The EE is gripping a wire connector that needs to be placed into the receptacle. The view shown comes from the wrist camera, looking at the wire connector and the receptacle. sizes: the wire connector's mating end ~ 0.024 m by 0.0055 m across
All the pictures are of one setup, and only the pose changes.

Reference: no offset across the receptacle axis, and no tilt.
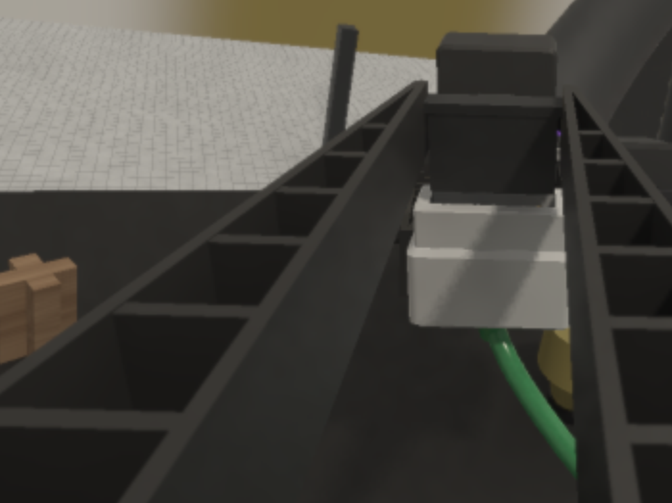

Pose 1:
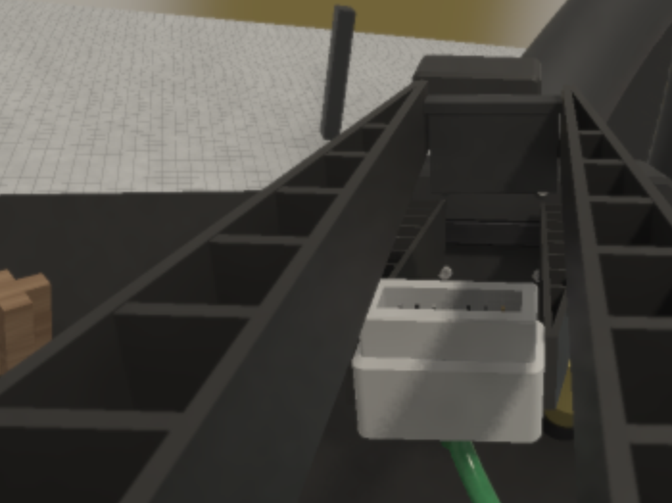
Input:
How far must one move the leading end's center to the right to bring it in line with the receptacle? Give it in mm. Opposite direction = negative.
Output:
-8
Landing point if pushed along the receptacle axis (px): (493, 239)

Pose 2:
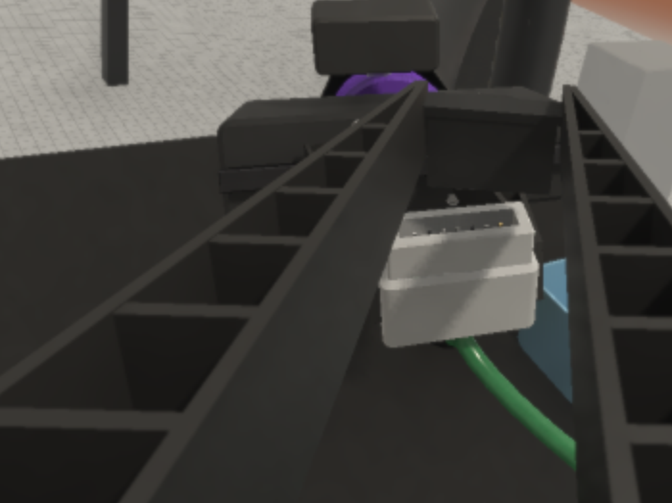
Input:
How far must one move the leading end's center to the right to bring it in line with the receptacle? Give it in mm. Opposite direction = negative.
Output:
-6
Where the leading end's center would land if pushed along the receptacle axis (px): (488, 225)

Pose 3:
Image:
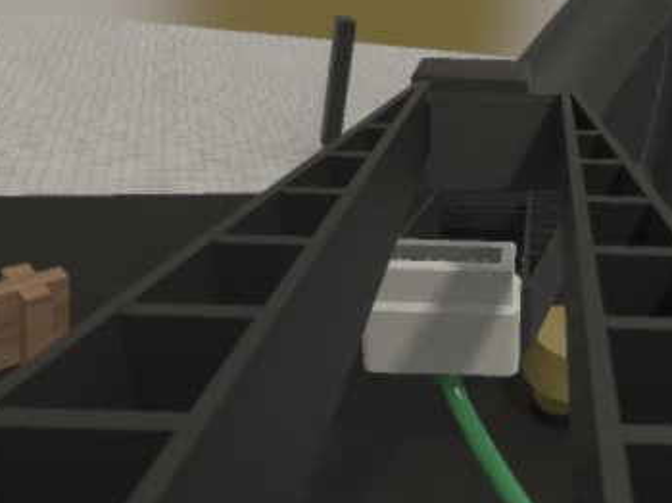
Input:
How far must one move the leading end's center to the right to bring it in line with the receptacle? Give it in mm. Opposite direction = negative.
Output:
-10
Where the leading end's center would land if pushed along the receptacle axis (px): (492, 273)

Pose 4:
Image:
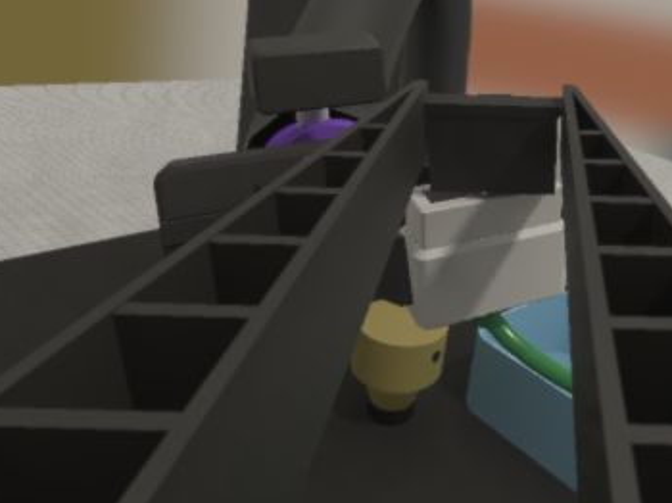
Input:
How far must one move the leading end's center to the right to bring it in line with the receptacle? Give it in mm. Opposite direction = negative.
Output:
-2
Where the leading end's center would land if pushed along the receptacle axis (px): (493, 193)

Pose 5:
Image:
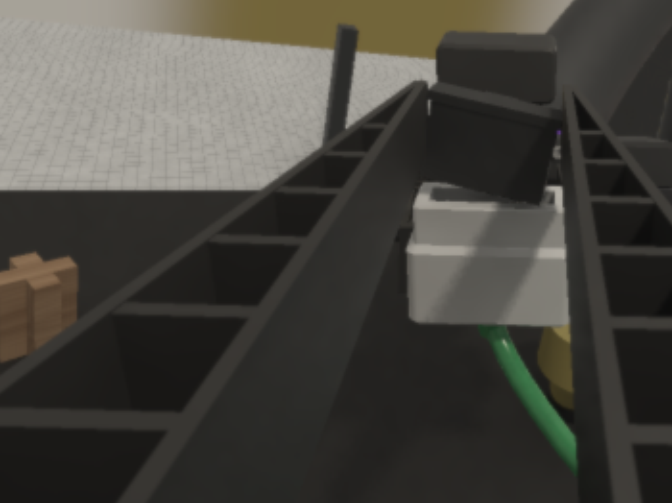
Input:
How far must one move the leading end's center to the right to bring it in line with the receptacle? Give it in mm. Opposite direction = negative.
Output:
2
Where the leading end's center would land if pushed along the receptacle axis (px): (482, 197)

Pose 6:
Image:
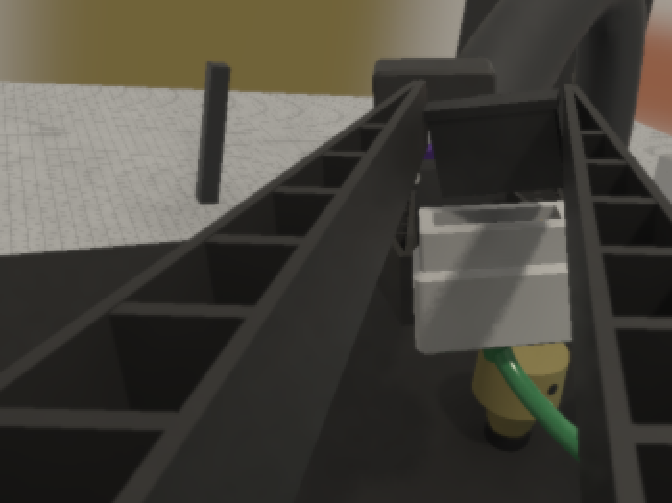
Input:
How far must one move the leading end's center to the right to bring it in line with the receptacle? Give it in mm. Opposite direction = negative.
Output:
-2
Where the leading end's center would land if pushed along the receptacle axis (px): (504, 211)

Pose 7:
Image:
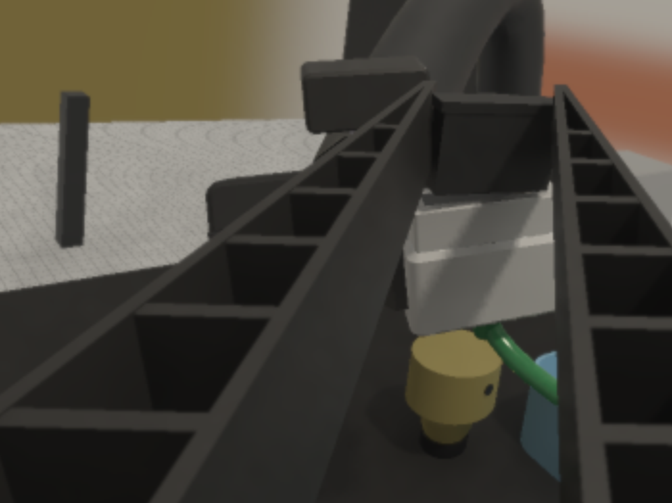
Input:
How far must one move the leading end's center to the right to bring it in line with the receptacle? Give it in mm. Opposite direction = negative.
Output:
-1
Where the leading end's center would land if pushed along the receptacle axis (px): (487, 197)
